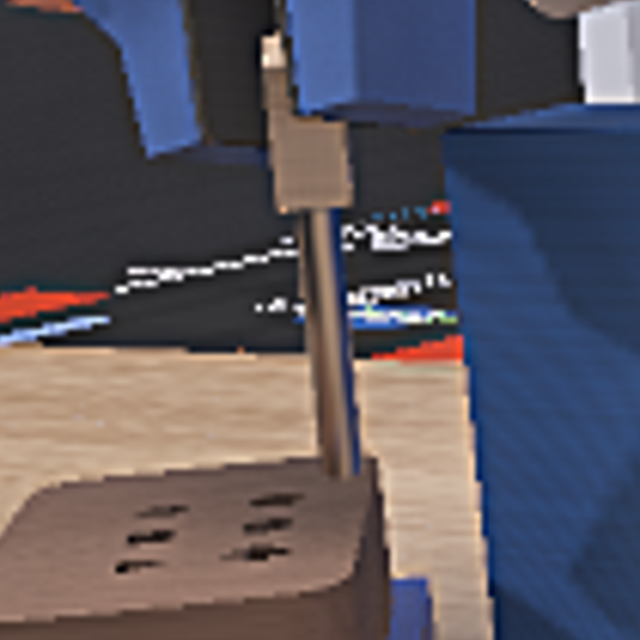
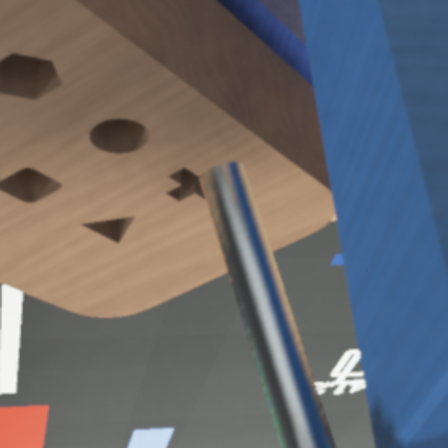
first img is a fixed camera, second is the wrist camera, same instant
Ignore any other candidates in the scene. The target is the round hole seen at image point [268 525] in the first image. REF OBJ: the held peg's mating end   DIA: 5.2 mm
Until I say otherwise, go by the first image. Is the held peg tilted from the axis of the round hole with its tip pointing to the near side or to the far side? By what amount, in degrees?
far side, 18 deg

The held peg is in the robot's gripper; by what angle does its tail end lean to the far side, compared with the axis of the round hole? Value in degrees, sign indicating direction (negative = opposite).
-18

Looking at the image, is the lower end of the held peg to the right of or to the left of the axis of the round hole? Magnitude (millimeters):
right, 9.7 mm

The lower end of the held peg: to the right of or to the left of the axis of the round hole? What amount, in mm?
right, 9.7 mm

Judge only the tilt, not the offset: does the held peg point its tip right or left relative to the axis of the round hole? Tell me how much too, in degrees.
left, 1 deg

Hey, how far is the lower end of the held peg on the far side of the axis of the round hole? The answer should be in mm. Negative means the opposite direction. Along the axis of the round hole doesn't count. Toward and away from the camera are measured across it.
-6.6

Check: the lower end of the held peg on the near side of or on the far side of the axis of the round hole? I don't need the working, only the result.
near side
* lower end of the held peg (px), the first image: (342, 467)
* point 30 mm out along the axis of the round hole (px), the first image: (238, 283)
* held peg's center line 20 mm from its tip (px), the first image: (327, 317)
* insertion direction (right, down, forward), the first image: [0.12, 0.96, 0.25]
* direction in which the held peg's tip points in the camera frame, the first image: [0.09, 0.84, 0.54]
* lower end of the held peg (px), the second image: (221, 172)
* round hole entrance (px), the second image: (119, 136)
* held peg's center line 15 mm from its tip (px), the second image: (261, 296)
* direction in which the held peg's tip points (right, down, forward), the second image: [-0.35, -0.85, 0.40]
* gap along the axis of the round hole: 7.4 mm
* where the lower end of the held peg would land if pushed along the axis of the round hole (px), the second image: (217, 121)
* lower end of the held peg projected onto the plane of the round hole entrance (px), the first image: (349, 527)
